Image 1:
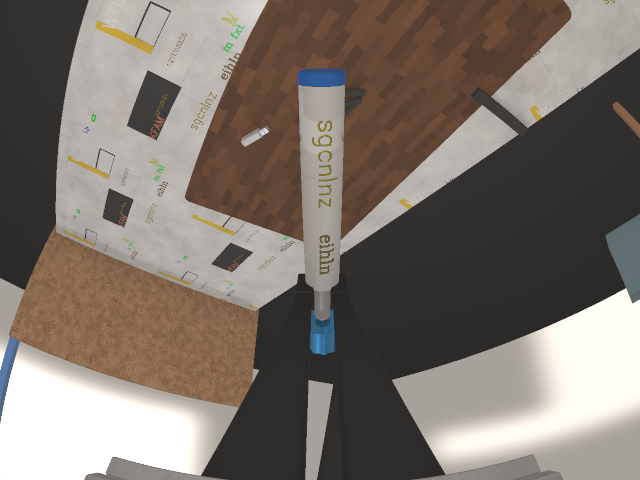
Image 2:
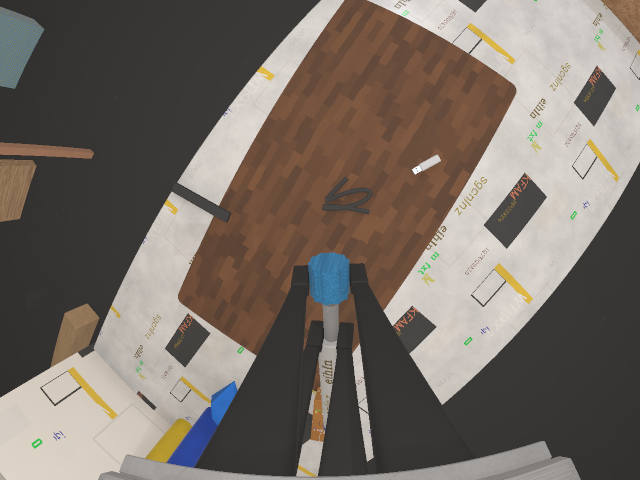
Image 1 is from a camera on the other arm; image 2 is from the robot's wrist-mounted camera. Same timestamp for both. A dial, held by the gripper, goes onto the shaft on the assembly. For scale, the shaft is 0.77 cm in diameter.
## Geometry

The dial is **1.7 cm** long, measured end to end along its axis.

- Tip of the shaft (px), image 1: (322, 314)
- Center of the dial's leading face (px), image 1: (322, 321)
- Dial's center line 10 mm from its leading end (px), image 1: (322, 333)
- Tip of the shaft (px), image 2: (330, 302)
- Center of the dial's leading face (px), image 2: (329, 293)
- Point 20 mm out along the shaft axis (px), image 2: (329, 266)
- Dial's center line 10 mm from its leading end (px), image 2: (329, 275)
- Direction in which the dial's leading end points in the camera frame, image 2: [0.04, 0.89, 0.45]
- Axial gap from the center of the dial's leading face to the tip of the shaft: 5.2 mm
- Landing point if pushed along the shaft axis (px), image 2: (330, 302)
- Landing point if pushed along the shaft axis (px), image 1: (322, 314)
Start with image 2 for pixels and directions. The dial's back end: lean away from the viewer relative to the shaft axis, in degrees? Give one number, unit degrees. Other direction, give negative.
0
